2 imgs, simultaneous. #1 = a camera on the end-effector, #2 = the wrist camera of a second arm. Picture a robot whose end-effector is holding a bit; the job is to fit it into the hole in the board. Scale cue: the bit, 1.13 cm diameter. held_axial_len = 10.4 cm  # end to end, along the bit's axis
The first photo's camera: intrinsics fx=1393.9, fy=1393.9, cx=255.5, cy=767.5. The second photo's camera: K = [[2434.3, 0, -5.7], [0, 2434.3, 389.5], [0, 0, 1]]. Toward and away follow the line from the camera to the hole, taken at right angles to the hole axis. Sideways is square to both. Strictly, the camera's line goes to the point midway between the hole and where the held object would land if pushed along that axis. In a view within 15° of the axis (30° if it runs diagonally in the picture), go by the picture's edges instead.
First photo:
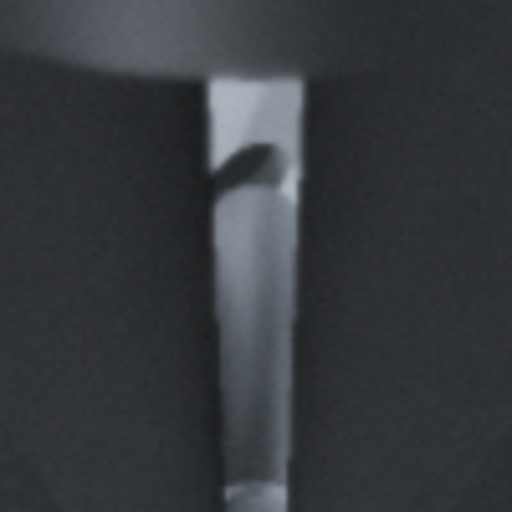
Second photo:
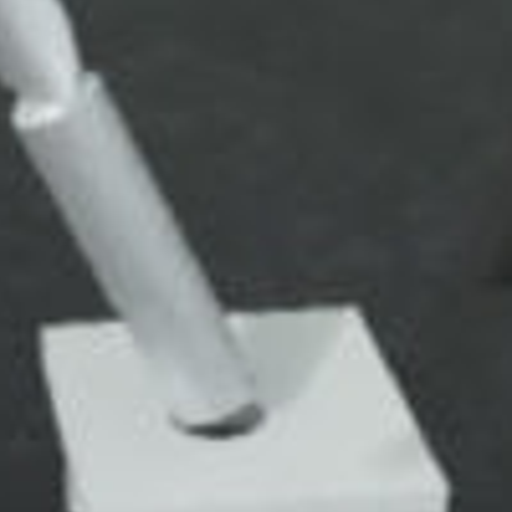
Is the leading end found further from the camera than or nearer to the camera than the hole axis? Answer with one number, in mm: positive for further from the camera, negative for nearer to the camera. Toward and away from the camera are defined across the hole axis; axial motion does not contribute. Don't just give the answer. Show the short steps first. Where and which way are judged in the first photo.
The first photo: leading end at (256, 209), hole at (247, 180)
The second photo: leading end at (218, 402), hole at (217, 415)
Let g be the gap along the axis, d the offset away from the first photo's camera, and s the offset to the right in the first photo
s ≈ -1.0 mm
In the first photo it looks 3.7 mm out along the axis: 0.8 g + 0.6 d = 3.7
In the second photo it looks 1.6 mm out along the axis: 0.87 g - 0.42 d + 0.24 s = 1.6
Solving: g = 3.1 mm, d = 2.0 mm
Answer: +2.0
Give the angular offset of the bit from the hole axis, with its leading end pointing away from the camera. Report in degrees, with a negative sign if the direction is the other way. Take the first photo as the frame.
+11
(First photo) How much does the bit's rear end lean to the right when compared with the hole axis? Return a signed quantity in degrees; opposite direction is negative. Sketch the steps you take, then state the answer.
Leading end at (256, 209)
30 mm back along its center line: (256, 398)
If it were straight, that would be at (358, 381)
The difference has a component of 95.7 px to the left
At about 7.95 px/mm, that's 95.7 / 7.95 = 12.0 mm
Its rear end leans asin(12.0 / 30) = 24° that way, so its leading end points to the right
Answer: -24
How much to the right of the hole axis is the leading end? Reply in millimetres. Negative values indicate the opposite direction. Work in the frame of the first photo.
-1.0
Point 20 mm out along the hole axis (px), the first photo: (315, 293)
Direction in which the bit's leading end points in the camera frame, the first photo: [0.00, -0.94, 0.35]
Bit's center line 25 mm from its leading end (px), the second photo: (132, 241)
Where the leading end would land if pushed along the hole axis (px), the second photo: (217, 424)
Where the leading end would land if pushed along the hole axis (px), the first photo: (246, 193)
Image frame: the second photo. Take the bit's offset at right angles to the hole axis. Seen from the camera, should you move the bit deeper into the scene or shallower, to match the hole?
Deeper
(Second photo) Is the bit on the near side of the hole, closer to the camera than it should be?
Yes
